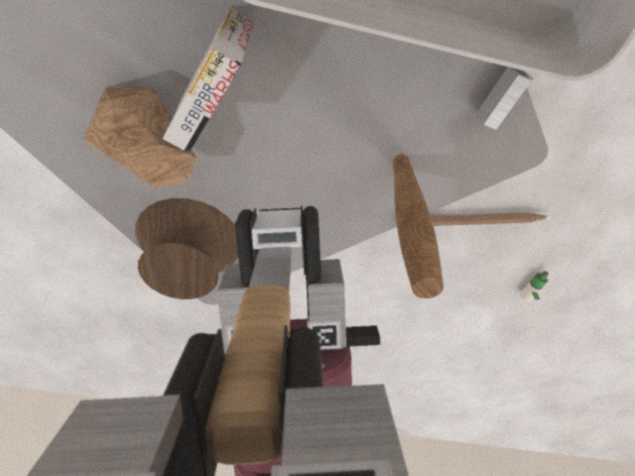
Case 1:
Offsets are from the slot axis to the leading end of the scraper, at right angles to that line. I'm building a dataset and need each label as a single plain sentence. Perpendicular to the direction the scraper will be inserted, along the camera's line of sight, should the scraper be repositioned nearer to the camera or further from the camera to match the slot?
It should be repositioned nearer to the camera.
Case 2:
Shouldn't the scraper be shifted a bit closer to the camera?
Yes
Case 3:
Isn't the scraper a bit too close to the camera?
No
